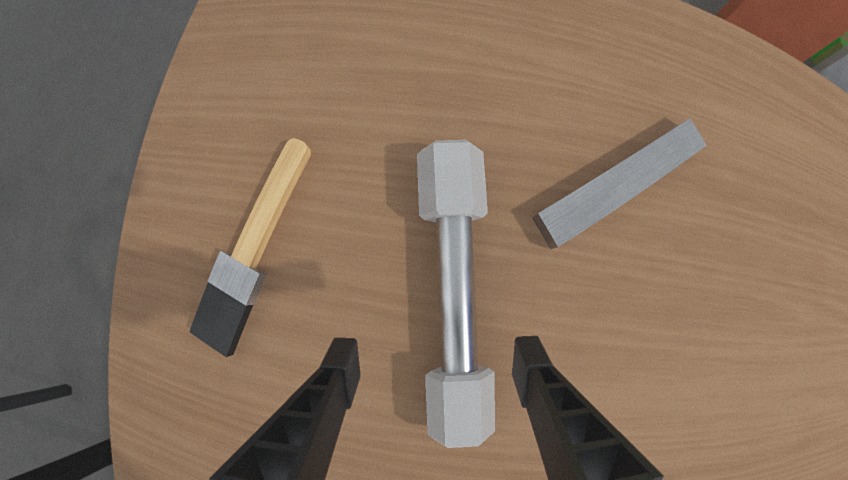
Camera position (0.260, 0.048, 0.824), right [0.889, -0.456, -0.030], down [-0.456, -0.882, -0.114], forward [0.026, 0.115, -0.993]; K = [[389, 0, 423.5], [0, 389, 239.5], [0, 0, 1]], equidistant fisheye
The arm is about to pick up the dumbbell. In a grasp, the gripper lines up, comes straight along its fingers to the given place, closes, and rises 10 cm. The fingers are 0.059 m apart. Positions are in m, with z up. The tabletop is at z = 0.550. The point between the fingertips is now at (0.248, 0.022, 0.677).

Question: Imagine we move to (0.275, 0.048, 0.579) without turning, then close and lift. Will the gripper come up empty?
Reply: Yes.
